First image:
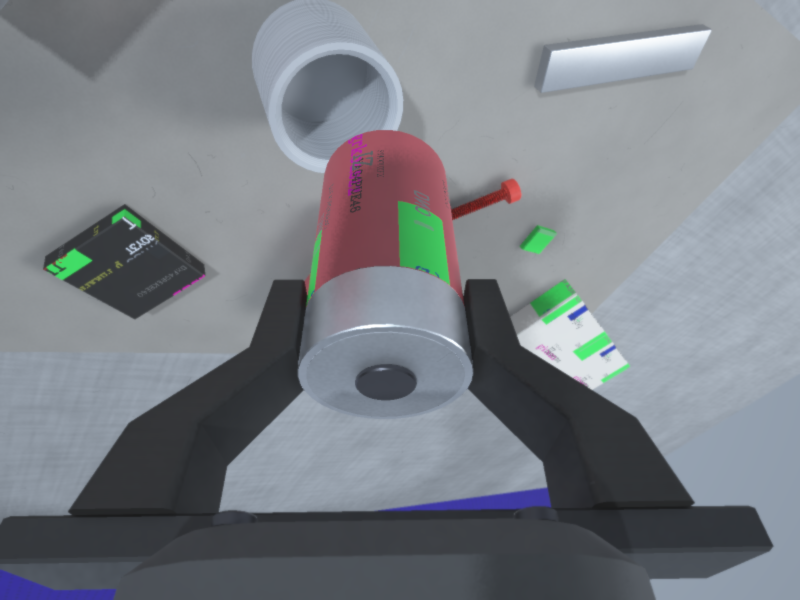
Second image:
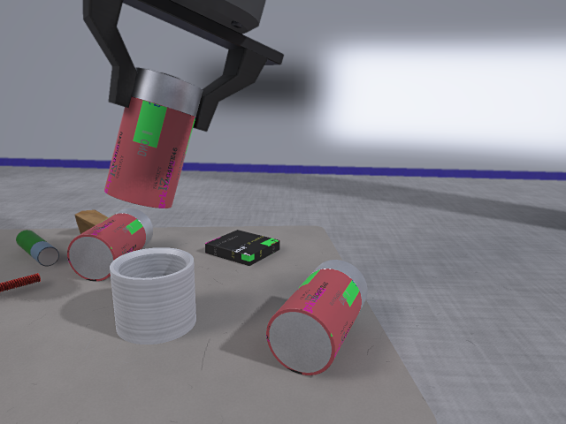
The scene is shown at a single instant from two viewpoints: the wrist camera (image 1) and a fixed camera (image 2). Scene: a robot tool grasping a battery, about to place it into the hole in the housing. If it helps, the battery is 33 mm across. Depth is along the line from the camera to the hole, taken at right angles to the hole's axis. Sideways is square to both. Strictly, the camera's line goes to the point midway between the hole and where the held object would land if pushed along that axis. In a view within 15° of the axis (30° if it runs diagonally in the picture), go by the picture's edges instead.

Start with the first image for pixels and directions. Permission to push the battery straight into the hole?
No. Swing the battery's rear end 16° to the right and 7° away from the viewer, pivoting on its tip. Move the battery 2.5 mm to the left and 4.3 mm toward the viewer. Then slide it straight in.
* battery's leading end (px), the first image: (385, 184)
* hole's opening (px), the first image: (338, 114)
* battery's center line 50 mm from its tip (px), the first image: (385, 332)
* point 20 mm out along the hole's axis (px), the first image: (356, 149)
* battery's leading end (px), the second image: (138, 198)
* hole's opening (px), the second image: (152, 262)
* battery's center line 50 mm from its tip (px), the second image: (163, 101)
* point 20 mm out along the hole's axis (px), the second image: (150, 226)
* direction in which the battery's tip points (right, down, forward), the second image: [-0.29, 0.95, 0.12]
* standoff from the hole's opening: 34.1 mm
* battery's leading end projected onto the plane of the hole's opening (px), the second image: (143, 261)
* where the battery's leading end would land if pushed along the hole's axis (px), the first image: (351, 121)

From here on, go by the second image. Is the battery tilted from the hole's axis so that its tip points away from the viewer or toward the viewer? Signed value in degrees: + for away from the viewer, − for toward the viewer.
-4

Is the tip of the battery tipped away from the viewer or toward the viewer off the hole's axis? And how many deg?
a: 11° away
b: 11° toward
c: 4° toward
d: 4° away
c
